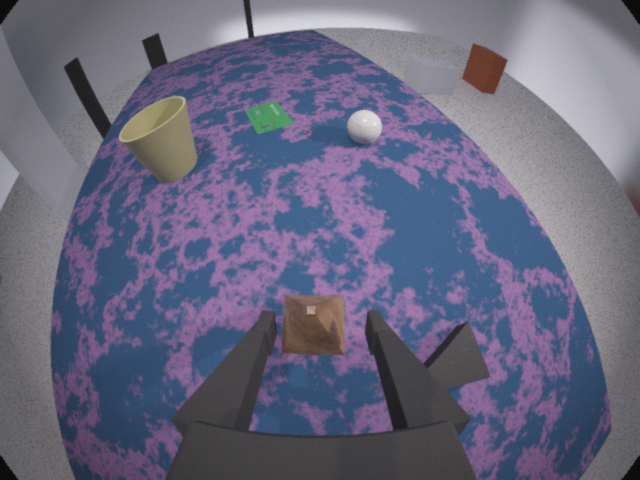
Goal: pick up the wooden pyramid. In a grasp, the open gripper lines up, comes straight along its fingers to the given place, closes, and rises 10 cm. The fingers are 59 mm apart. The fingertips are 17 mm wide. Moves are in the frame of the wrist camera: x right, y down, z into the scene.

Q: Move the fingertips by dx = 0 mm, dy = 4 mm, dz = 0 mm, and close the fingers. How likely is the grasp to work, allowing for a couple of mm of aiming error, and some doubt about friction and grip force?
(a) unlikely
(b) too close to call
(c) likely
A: b

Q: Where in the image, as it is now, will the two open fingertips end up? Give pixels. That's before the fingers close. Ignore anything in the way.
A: (276, 328) and (365, 328)

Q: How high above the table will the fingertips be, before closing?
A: 27 mm

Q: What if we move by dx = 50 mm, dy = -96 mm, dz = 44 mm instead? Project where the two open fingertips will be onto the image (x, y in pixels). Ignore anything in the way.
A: (345, 189) and (412, 191)
